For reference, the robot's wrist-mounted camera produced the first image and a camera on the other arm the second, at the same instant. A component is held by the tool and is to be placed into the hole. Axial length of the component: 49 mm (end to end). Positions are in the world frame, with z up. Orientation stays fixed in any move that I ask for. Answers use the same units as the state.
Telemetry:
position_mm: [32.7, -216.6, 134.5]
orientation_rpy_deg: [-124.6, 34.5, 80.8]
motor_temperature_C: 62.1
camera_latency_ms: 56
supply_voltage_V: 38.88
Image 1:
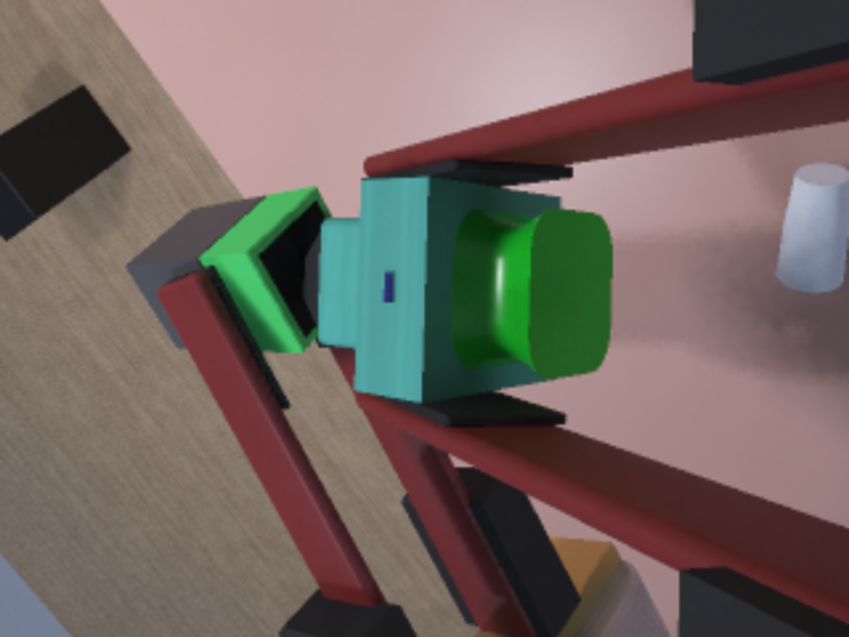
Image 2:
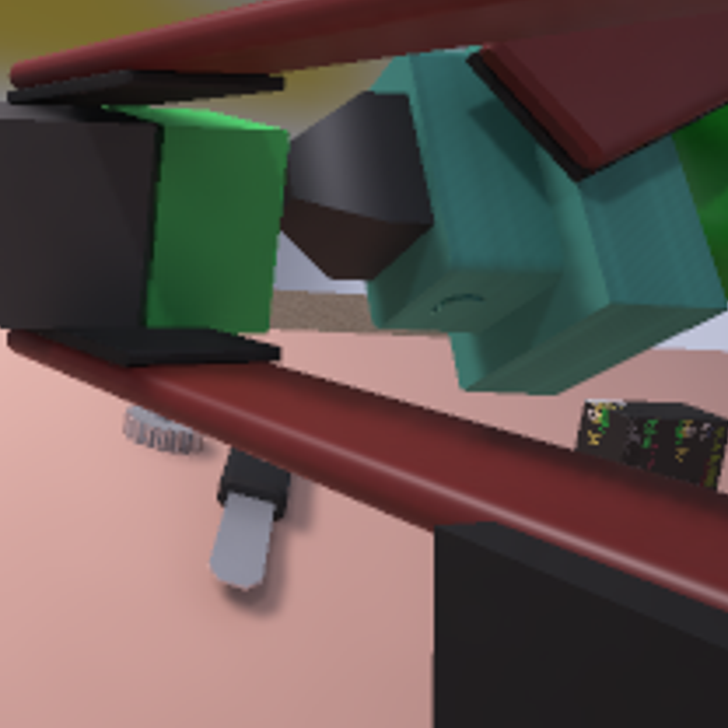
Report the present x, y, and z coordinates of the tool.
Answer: [32.7, -216.6, 134.5]
